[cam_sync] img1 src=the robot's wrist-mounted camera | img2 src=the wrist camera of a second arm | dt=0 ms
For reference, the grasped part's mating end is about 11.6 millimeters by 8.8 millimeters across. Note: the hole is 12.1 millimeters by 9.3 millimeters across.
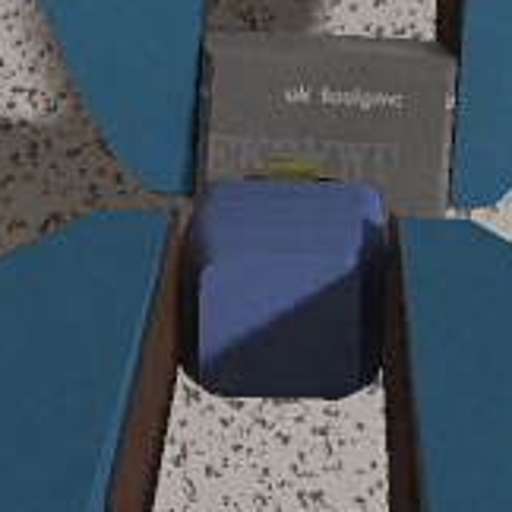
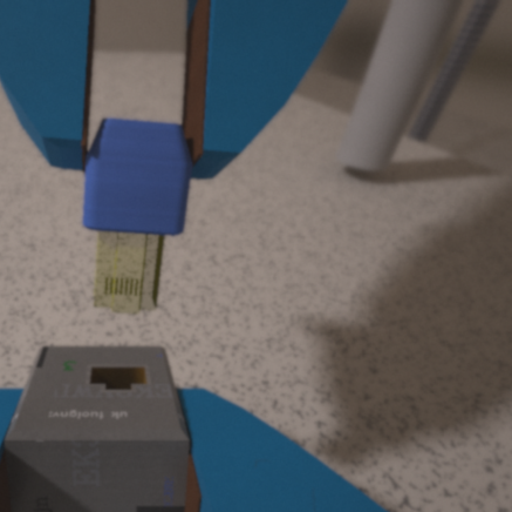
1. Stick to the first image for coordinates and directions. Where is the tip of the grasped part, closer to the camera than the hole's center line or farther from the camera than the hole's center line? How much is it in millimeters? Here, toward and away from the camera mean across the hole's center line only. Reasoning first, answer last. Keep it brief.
The first image: tip at (292, 210), hole at (291, 204)
The second image: tip at (124, 303), hole at (118, 375)
Let g be the gap along the axis, d the offset away from the first image's camera, and s the offset to the right in the first image
s ≈ 0.0 mm
In the first image it looks 0.6 mm out along the axis: 0.29 g + 0.96 d = 0.6
In the second image it looks 13.5 mm out along the axis: 0.86 g + 0.5 d - 0.11 s = 13.5
Solving: g = 18.6 mm, d = -5.0 mm
So: Closer, 5.0 mm
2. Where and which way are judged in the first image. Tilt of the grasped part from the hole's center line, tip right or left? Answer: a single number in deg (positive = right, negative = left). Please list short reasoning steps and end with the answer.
Tip at (292, 210)
30 mm back along its center line: (280, 318)
If it were straight, that would be at (308, 320)
The difference has a component of 27.0 px left
At about 12.33 px/mm, that's 27.0 / 12.33 = 2.2 mm
Its rear end leans asin(2.2 / 30) = 4° that way, so its tip points right
So: 4
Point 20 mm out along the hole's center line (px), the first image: (299, 259)
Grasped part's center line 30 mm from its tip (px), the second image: (138, 138)
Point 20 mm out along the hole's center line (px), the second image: (118, 288)
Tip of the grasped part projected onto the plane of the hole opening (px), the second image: (123, 387)
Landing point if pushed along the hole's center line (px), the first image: (286, 166)
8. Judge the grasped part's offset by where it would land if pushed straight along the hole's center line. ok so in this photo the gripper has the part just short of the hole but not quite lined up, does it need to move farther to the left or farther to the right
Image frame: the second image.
farther to the left
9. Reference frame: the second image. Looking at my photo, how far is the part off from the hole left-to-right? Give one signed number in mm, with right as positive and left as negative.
+1.1 mm
